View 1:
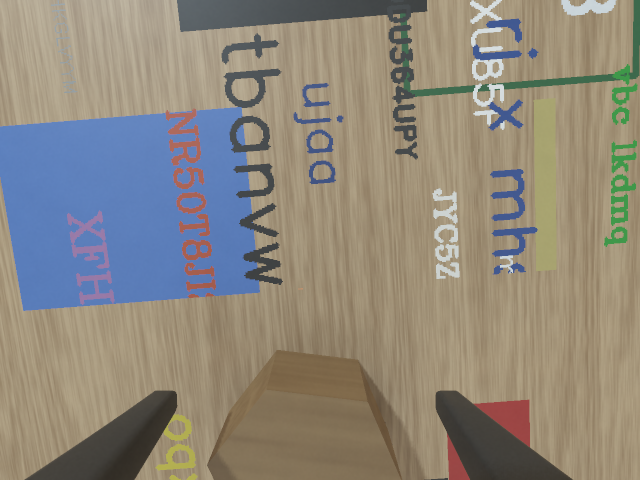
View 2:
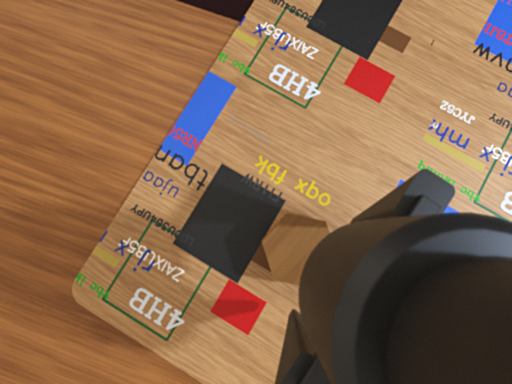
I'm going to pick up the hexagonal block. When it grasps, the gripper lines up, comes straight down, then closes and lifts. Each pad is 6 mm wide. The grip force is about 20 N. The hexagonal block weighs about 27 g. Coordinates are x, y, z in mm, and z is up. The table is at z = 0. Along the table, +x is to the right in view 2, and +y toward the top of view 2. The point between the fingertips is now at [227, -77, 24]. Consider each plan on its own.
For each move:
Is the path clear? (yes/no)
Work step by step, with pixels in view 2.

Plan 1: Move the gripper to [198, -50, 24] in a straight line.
Path of the gripper's tip: [325, 268] to [280, 227]
Height above the table: 24 mm to 24 mm
Nothing is in the way.
Answer: yes

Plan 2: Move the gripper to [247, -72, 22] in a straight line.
Path of the gripper's tip: [325, 268] to [353, 261]
Height above the table: 24 mm to 22 mm
Nothing is in the way.
Answer: yes
